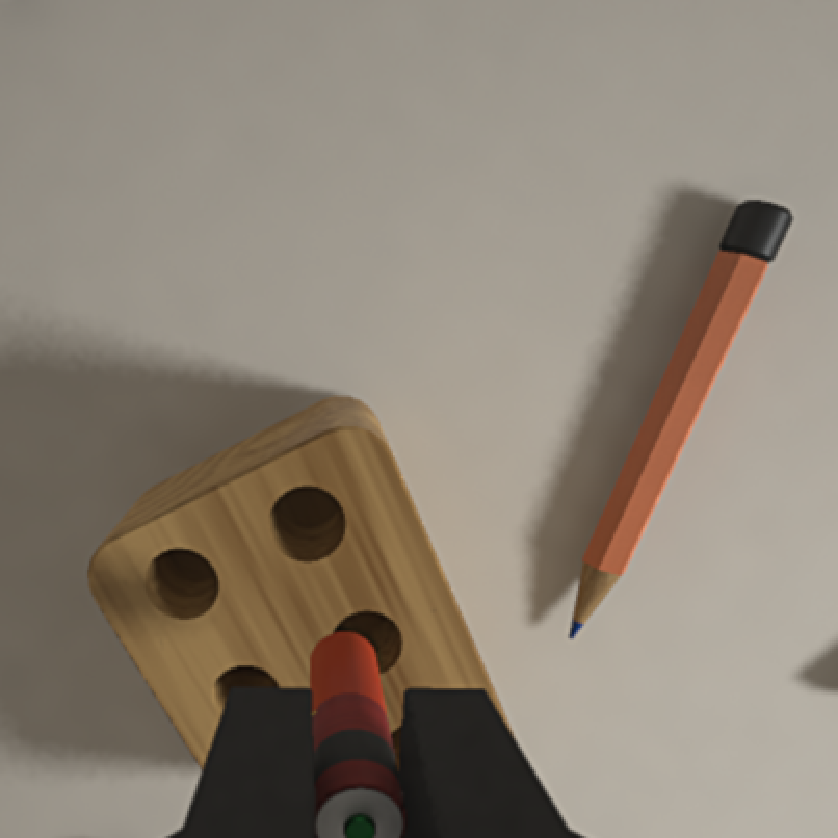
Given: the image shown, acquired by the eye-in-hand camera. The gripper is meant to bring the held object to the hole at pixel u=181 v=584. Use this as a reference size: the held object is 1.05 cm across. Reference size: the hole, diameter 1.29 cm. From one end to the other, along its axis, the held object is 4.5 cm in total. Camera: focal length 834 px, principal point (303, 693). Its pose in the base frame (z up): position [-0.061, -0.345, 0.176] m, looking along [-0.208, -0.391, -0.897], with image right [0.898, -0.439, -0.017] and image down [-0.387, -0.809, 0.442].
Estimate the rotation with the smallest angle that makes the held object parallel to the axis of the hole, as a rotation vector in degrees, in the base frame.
[0, -1, 0]

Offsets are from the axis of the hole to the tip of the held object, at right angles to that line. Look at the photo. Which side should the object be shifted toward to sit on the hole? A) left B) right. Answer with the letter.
A

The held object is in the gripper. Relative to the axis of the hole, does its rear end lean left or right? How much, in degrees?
Right, 1 degree

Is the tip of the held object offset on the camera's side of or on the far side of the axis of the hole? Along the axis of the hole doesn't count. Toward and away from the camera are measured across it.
Far side

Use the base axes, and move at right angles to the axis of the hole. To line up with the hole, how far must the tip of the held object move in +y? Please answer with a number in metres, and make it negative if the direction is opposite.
0.0183

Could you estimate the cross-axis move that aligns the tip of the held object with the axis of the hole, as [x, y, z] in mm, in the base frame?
[-21.5, 18.3, 0.0]
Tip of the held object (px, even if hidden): (342, 661)
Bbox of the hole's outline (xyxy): [144, 548, 219, 619]
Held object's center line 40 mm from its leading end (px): (357, 805)
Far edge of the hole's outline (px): (177, 619)
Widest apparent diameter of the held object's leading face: 64 px
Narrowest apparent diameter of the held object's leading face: 58 px
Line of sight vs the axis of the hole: 21 degrees
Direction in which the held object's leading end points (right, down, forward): [0.00, -0.44, 0.90]

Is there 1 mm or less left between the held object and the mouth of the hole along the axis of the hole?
No
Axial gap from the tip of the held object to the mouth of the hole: 0.0163 m
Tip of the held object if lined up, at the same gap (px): (166, 618)
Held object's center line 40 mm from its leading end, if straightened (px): (351, 804)
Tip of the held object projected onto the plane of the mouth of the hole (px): (340, 623)
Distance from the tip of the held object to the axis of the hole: 0.0282 m
